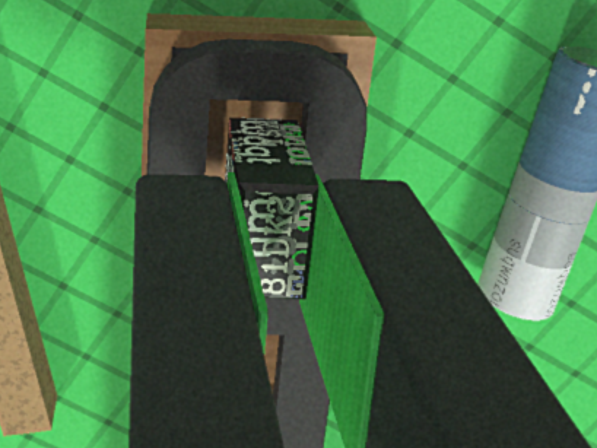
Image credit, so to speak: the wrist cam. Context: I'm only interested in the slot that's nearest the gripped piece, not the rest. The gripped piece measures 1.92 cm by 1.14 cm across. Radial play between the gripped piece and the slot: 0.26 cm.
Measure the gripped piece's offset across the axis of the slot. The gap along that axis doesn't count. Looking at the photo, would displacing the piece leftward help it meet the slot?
Yes
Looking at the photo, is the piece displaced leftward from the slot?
No
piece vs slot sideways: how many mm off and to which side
0.7 mm, right
